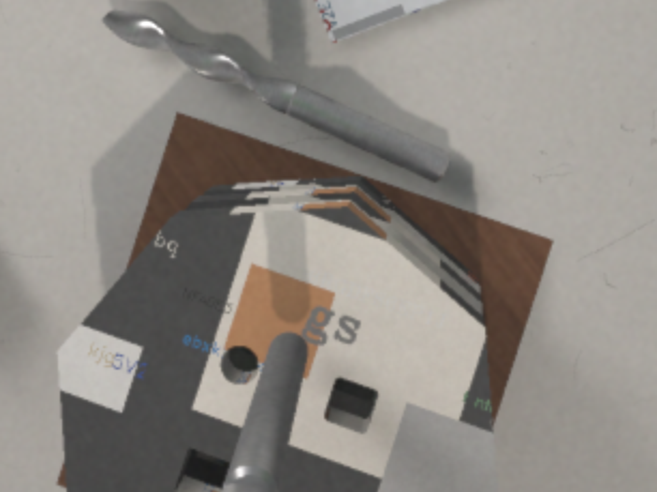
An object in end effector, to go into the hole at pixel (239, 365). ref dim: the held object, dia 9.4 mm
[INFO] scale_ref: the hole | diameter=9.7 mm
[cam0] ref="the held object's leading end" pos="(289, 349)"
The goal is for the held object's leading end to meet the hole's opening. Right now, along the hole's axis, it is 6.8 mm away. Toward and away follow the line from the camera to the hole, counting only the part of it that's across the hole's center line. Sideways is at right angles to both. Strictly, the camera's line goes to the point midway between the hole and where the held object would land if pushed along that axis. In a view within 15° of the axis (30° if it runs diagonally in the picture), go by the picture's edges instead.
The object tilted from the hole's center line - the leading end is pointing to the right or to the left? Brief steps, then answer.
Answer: Leading end at (289, 349)
30 mm back along its center line: (267, 430)
If it were straight, that would be at (255, 422)
The difference has a component of 13.6 px to the right
At about 5.17 px/mm, that's 13.6 / 5.17 = 2.6 mm
Its back end leans asin(2.6 / 30) = 5° that way, so its leading end points to the left
Final answer: left
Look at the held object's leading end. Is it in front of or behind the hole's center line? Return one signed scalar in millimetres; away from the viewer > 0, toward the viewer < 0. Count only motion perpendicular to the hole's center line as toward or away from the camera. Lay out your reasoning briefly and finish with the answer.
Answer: Leading end at (289, 349), hole at (239, 365)
Gap along the axis ≈ 6.8 mm
Pushed straight in, it lands at (295, 336)
Its miss has a component of 52.2 px toward the viewer
Scale that way ≈ 4.03 px/mm
Offset = 52.2 / 4.03 = 13.0 mm
Final answer: -13.0
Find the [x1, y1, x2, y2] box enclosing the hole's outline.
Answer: [220, 345, 259, 385]
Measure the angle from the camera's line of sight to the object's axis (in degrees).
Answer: 29
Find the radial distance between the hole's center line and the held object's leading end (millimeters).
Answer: 15.7
